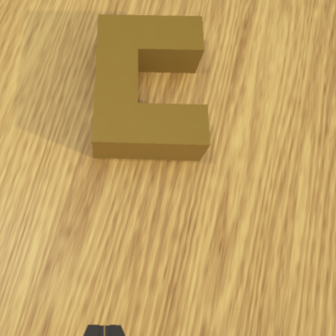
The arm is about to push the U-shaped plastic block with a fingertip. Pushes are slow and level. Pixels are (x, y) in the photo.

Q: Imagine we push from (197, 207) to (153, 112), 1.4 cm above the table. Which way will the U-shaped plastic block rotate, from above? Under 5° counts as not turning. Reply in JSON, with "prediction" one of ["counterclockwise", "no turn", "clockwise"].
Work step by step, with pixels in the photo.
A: In the photo, it goes mostly up.
The center of mass is at (140, 86).
The push's line passes through the center of mass.
Pushing up, through the center of mass, slides it with almost no turn.
Answer: {"prediction": "no turn"}
